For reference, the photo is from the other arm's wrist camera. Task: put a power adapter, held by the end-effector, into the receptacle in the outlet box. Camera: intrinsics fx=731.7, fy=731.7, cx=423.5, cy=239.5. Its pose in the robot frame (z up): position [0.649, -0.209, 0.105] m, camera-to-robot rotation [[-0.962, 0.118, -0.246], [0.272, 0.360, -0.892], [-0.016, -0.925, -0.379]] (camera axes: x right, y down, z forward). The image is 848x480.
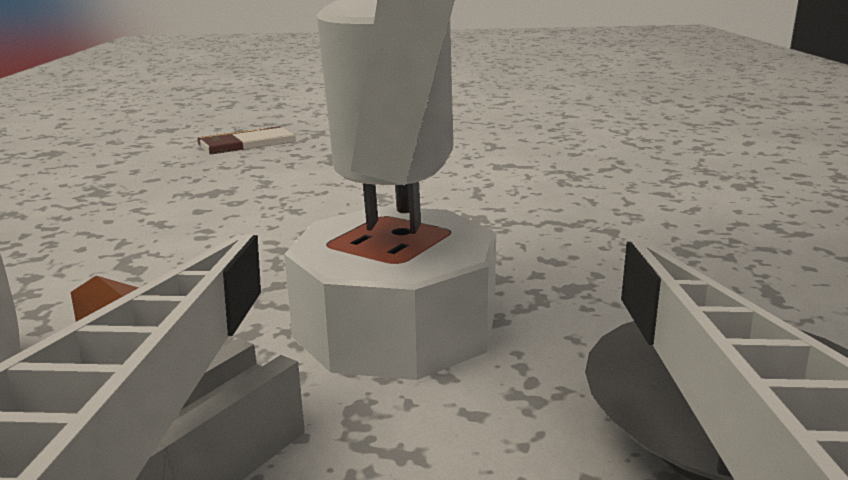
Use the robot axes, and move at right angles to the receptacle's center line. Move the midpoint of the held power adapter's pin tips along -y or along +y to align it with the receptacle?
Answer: +y
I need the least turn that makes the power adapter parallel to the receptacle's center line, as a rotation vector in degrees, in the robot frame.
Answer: [5, -3, 0]
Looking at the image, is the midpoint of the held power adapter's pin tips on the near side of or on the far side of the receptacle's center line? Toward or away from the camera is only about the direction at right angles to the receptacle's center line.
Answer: Far side
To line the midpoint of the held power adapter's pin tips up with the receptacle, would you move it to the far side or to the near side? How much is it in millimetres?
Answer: 4.5 mm to the near side
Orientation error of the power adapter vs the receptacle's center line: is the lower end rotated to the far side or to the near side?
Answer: Far side
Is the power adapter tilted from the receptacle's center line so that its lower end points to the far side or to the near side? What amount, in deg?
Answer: 5.9° to the far side
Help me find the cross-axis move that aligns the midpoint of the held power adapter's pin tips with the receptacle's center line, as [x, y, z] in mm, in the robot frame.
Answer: [3.8, 3.8, 0.0]
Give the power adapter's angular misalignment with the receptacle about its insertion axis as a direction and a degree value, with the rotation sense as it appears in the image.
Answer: anticlockwise 18.5 deg
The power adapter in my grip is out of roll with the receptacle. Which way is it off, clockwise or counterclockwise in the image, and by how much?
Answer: Counterclockwise, by 18.5°.
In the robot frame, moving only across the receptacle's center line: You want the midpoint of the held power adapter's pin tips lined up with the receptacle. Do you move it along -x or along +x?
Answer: +x
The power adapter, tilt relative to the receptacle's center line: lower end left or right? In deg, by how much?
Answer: 1.9° right
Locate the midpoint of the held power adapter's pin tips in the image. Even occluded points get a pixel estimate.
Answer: (399, 219)
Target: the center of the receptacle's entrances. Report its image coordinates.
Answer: (389, 238)
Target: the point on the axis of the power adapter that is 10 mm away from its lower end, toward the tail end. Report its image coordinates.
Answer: (397, 188)
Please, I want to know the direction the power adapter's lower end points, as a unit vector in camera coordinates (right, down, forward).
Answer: [0.04, 0.88, 0.47]
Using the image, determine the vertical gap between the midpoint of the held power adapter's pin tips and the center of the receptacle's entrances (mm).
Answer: 3.8
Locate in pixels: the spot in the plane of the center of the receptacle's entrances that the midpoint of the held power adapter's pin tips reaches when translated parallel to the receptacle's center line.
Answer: (399, 231)
